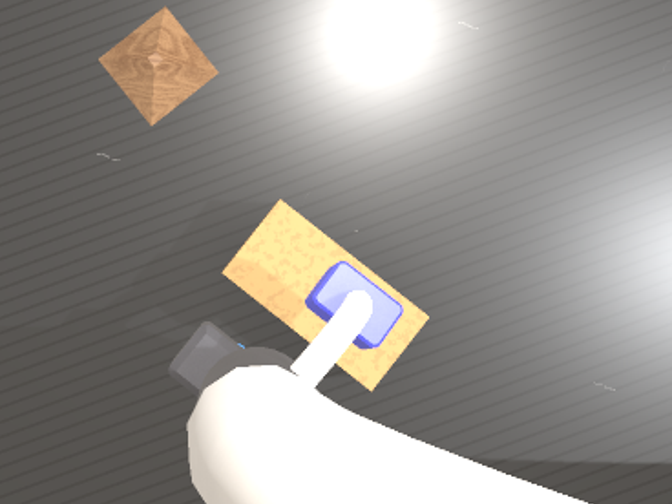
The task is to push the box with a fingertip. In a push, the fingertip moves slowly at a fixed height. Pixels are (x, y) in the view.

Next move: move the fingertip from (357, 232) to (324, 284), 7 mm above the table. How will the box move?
It slides along with almost no turn.
